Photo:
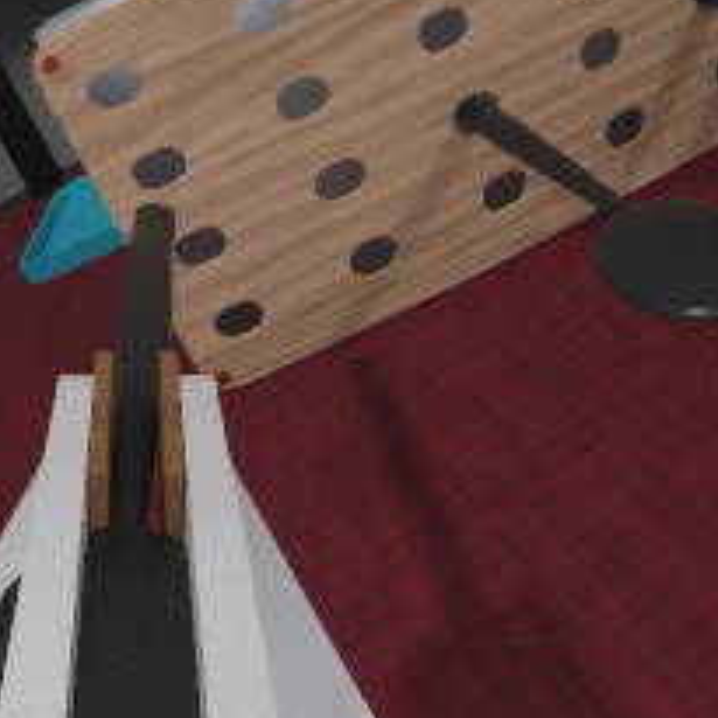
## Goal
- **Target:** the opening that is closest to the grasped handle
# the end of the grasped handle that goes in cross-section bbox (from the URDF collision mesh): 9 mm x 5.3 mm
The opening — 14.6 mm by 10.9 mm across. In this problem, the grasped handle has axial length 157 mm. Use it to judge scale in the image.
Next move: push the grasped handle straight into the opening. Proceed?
Not yet. Turn the grasped handle 27° anticlockwise, as seen from its rear end. Then guide it straight in.
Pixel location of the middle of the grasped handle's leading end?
[155, 210]
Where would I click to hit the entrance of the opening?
[159, 170]
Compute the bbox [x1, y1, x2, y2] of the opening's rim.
[132, 146, 186, 193]
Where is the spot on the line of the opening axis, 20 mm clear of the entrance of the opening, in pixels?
[160, 193]
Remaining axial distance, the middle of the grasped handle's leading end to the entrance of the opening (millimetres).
Hard to tell at this size: probably 18 to 41 mm. A closer look would help.
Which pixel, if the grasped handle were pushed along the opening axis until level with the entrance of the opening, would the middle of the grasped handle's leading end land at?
[154, 176]
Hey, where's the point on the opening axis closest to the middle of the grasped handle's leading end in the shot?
[160, 202]
